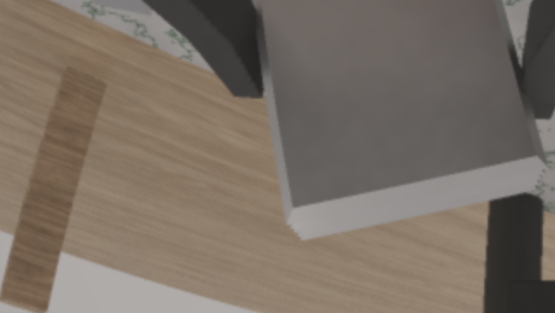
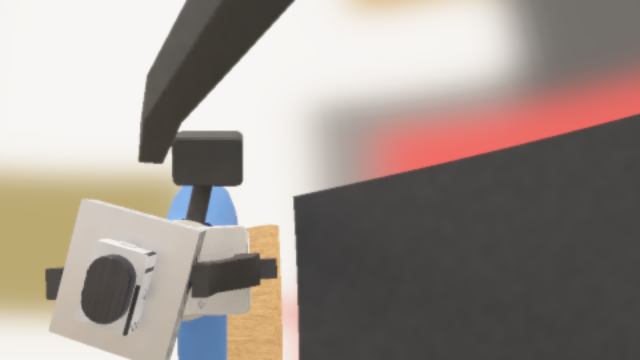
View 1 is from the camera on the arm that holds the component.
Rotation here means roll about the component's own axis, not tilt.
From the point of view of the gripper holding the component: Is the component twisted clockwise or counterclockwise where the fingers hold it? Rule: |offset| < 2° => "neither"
Counterclockwise
